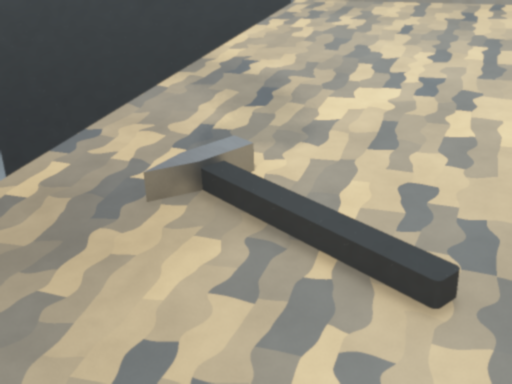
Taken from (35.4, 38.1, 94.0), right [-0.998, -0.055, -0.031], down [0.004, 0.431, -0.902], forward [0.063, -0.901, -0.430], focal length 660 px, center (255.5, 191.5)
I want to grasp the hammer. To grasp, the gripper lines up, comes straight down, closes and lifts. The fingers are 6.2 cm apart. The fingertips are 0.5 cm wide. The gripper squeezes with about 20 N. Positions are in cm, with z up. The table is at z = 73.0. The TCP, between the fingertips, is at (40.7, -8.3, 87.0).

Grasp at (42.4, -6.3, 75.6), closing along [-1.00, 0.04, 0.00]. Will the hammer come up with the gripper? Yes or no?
No
